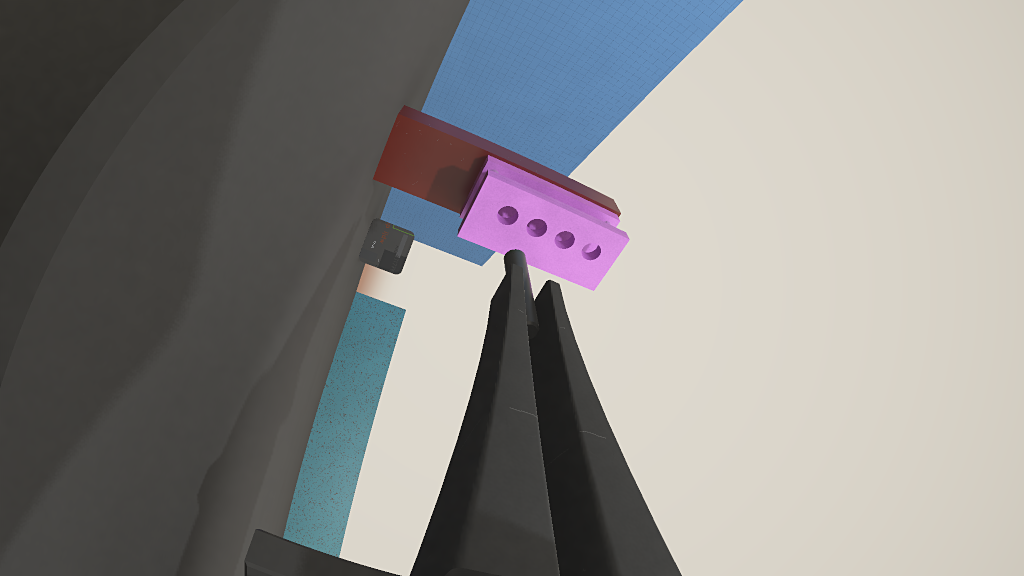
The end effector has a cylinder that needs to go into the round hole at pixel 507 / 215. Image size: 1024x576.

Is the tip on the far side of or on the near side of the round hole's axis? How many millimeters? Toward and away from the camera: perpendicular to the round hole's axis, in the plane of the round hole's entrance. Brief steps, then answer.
Tip at (514, 257), round hole at (507, 215)
Gap along the axis ≈ 44.9 mm
Pushed straight in, it lands at (509, 205)
Its miss has a component of 10.1 px to the near side
Scale that way ≈ 1.96 px/mm
Offset = 10.1 / 1.96 = 5.2 mm
Answer: near side, 5.2 mm

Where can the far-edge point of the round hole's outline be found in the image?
(508, 225)

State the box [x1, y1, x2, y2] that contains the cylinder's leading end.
[505, 249, 523, 264]

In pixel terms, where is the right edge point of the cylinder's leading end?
(523, 256)

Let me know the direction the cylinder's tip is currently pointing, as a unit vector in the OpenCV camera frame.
[-0.09, -0.63, 0.77]
